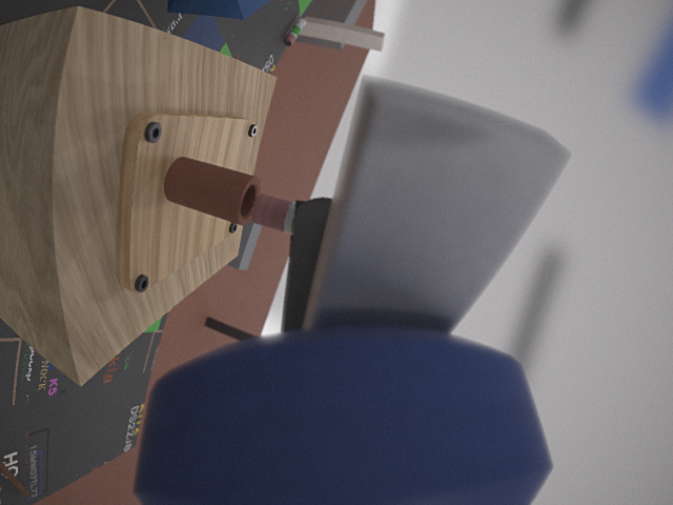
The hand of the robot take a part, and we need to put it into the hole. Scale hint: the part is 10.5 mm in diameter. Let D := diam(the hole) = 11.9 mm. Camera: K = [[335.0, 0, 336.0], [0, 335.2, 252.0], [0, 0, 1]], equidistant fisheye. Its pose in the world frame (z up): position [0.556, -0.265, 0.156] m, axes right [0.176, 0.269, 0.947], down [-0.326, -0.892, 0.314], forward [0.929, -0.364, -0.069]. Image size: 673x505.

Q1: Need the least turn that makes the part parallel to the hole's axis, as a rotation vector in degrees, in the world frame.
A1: [2, 1, 0]
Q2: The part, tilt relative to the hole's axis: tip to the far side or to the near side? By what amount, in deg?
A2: 1° to the far side
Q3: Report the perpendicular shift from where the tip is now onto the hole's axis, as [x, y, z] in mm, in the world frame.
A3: [2.2, 0.8, 0.0]
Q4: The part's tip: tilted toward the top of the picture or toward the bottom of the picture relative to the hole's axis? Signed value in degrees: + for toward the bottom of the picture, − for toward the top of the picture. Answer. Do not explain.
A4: 2
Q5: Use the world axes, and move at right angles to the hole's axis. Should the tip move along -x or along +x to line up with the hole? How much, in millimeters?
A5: 2.2 mm +x
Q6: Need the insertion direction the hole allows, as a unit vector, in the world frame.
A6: [0.00, 0.00, -1.00]
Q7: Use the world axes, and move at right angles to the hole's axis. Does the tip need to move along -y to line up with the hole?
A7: No
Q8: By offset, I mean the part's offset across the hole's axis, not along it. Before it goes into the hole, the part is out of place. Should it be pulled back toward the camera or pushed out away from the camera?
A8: Pushed out
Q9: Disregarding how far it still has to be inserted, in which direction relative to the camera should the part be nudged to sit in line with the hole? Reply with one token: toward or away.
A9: away
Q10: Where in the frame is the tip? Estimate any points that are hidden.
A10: [257, 208]
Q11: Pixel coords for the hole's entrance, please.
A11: [249, 201]
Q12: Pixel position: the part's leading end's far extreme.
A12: [262, 209]
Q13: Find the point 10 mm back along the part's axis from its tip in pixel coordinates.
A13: [284, 215]
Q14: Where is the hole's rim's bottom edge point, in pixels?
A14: [244, 217]
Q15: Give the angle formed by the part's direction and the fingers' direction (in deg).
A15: 71
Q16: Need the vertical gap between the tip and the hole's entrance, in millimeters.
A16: 4.1
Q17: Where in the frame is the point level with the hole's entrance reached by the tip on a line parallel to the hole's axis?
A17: [246, 204]
